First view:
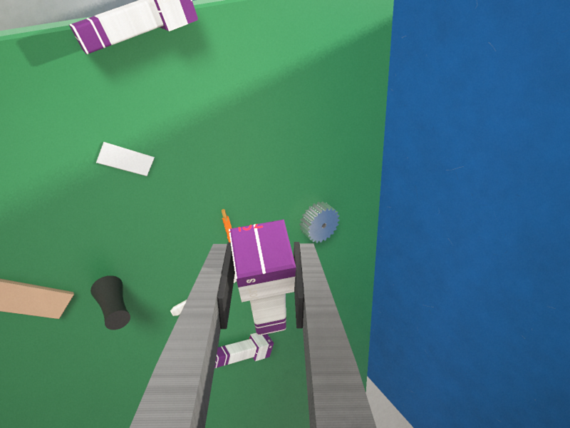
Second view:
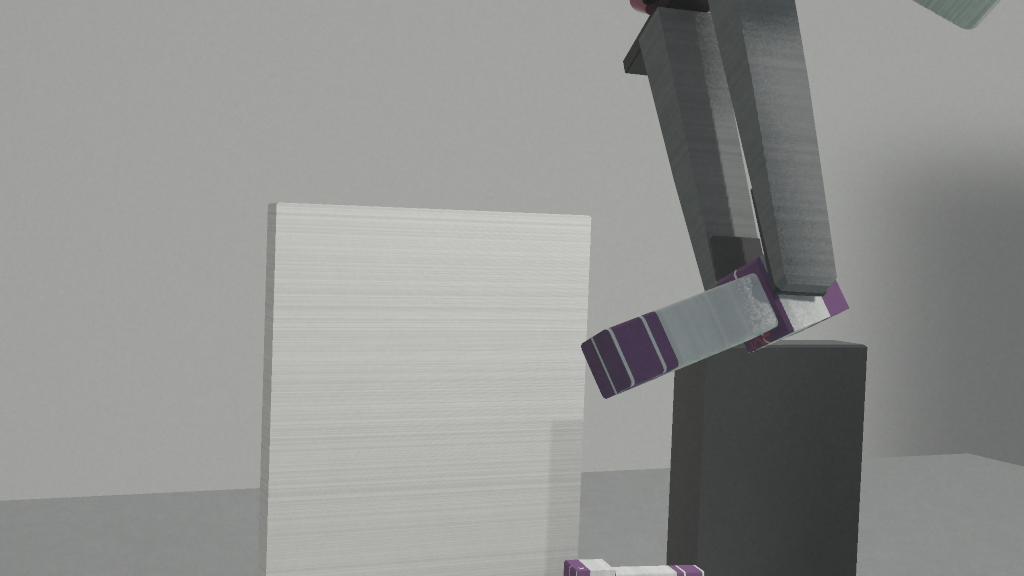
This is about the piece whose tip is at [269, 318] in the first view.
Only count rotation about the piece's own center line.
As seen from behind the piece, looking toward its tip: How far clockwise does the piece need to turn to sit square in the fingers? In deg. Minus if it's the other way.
11

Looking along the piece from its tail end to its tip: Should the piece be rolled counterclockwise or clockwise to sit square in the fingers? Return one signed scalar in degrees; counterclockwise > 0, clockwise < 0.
-11

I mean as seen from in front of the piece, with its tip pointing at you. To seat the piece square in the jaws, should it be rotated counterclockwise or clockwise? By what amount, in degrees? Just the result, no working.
counterclockwise, 11°

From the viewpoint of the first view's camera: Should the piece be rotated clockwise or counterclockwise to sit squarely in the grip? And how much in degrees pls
clockwise, 11°
